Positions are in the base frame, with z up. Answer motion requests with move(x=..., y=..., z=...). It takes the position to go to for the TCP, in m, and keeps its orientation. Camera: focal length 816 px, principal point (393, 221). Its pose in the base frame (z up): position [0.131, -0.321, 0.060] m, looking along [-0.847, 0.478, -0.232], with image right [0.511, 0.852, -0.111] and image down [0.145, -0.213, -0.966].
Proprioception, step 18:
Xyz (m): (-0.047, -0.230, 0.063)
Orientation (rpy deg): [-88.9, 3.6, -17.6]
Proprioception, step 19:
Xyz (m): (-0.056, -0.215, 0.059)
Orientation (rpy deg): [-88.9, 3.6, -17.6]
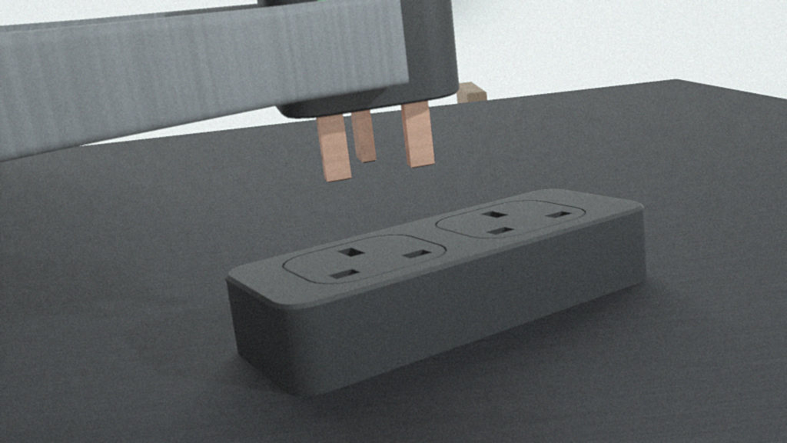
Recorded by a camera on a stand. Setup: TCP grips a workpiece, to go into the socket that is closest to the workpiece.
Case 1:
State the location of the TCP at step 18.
(-0.047, -0.230, 0.063)

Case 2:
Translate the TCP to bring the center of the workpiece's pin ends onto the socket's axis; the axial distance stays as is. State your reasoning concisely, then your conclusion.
Now at (-0.056, -0.215, 0.059)
Move by (0.000, -0.006, 0.000)
x: -0.056 + 0.000 = -0.056
y: -0.215 - 0.006 = -0.221
z: 0.059 + 0.000 = 0.059
So: move(x=-0.056, y=-0.221, z=0.059)
